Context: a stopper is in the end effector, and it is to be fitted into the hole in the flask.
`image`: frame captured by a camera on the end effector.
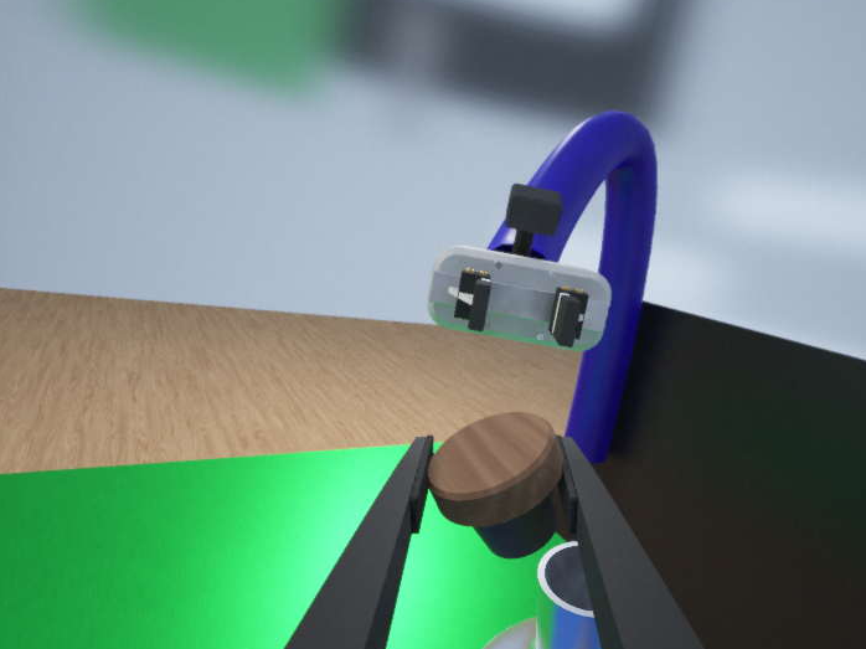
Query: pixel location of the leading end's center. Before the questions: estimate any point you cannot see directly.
(521, 529)
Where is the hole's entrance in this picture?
(590, 575)
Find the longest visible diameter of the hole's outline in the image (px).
95 px
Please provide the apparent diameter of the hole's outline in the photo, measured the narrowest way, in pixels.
64 px
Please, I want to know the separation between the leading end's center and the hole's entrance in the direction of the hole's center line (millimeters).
13 mm
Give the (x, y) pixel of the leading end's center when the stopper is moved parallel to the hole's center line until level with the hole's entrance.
(520, 574)
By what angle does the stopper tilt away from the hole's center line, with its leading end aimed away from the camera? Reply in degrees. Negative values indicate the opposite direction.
+8
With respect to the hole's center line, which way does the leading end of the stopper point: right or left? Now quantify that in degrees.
Right, 19°
